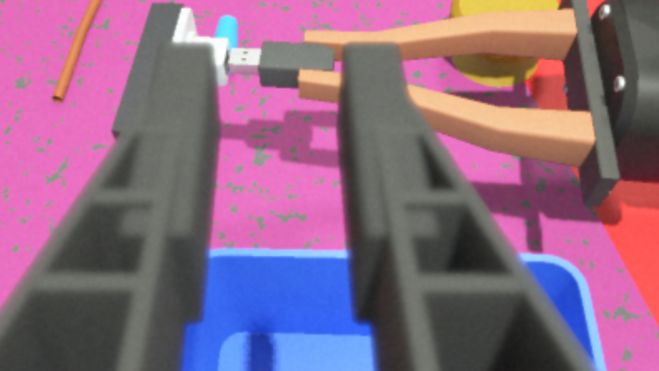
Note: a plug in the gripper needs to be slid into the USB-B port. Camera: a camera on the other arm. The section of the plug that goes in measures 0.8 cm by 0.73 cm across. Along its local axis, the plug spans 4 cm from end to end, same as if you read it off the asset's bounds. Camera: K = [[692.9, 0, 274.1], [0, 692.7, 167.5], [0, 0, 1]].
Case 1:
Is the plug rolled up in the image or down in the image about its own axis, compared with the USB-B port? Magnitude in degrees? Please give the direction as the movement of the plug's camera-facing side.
Can't tell exactly from this view: probably between 29° up and 8° down. A closer look or another angle would help.
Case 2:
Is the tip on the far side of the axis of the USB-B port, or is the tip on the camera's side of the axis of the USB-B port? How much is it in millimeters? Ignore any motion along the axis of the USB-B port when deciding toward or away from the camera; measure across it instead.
Can't tell exactly from this view: somewhere between 8.0 mm to the camera's side and 6.0 mm to the far side. A closer look or another angle would help.
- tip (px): (230, 62)
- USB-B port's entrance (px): (227, 62)
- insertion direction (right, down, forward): [-0.99, -0.06, 0.12]
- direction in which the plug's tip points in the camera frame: [-0.99, -0.07, 0.12]
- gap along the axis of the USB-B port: 1.5 mm
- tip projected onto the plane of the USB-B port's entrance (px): (227, 62)
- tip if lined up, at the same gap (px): (230, 62)
